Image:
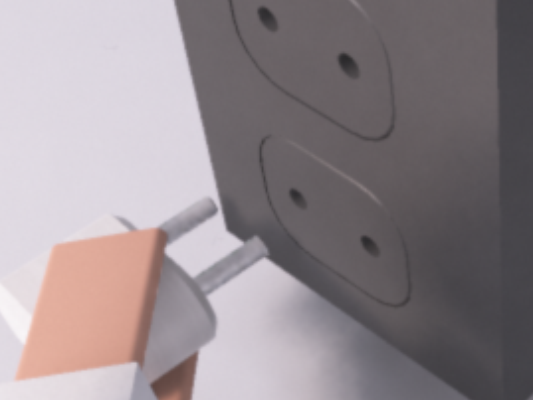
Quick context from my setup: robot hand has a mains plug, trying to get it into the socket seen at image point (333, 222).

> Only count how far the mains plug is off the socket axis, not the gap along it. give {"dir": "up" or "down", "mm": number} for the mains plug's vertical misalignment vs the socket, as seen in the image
{"dir": "up", "mm": 10.9}

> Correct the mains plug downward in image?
Yes

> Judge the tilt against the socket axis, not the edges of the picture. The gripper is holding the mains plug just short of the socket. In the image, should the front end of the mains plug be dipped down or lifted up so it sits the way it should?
up

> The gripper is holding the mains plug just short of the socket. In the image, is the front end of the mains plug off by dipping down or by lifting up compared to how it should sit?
down

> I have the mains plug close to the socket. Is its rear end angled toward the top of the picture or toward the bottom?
Top

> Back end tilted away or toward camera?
away

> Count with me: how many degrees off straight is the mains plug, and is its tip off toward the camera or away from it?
7.9 degrees, toward the camera.

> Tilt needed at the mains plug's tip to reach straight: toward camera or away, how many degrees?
Away, 7.9°

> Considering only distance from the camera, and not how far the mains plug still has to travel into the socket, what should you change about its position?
Move it closer to the camera

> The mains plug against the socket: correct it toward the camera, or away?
toward the camera

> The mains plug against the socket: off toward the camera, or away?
away
